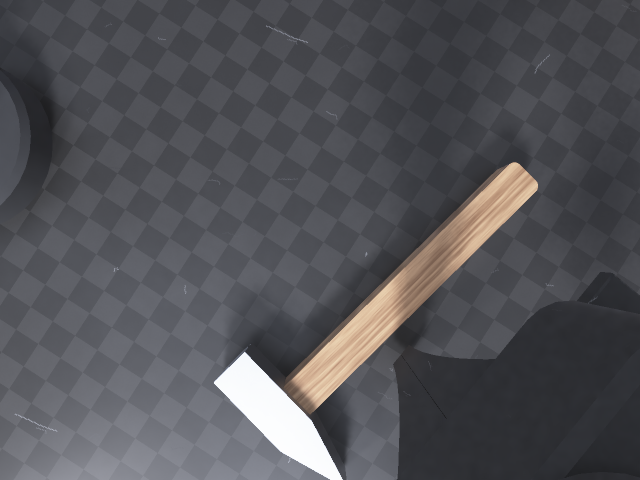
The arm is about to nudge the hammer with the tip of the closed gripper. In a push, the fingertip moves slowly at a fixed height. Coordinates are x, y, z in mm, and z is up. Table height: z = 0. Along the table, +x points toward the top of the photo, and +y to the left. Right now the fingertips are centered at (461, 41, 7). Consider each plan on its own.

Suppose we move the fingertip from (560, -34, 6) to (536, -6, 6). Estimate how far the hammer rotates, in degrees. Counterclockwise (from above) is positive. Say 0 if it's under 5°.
0

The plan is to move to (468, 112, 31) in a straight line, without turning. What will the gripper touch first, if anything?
The hammer

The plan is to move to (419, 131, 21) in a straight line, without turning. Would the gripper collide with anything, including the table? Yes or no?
Yes
